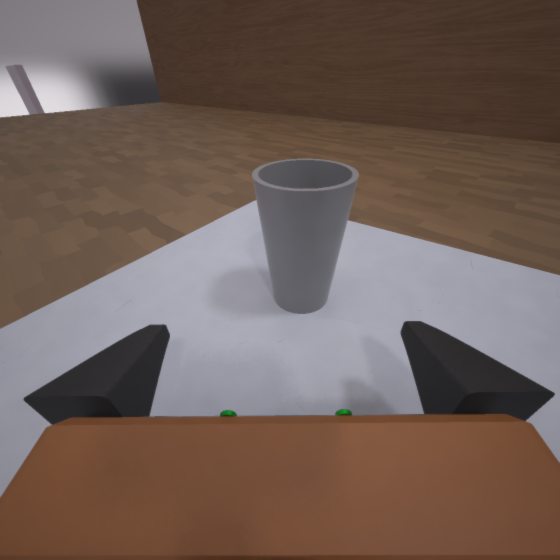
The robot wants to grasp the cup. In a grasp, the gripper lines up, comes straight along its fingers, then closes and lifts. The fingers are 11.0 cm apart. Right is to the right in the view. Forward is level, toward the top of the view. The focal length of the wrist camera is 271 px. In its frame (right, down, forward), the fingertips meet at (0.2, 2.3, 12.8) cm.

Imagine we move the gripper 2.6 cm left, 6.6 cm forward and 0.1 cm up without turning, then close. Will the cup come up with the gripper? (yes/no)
no
